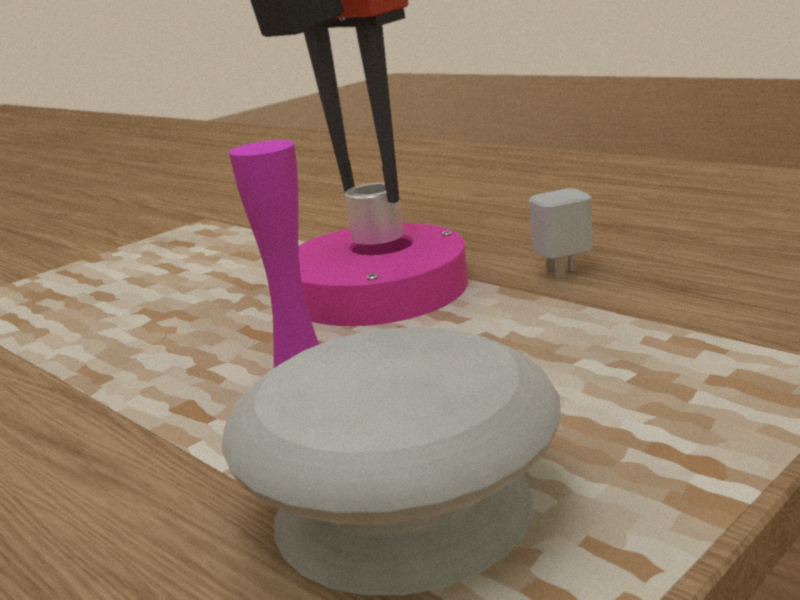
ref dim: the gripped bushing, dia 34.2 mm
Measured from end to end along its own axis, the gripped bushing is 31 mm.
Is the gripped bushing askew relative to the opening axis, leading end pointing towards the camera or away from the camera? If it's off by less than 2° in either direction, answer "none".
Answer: none

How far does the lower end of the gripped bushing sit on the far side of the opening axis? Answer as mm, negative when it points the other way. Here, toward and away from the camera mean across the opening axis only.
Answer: -1.8

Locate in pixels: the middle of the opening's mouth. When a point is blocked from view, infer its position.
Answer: (381, 244)

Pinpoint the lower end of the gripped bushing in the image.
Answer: (377, 235)

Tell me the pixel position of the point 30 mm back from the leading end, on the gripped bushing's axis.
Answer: (371, 191)

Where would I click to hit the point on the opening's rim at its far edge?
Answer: (380, 235)

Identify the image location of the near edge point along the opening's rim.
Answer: (382, 253)

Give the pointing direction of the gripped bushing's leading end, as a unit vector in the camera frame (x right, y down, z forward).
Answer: [0.11, 0.92, 0.37]

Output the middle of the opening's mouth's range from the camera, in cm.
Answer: 58.2 cm

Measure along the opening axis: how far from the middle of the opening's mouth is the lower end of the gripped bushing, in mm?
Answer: 6.6 mm

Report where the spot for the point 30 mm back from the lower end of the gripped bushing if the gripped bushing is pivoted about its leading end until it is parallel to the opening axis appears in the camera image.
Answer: (371, 191)

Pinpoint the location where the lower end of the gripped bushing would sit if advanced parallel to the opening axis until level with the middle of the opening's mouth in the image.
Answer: (378, 245)
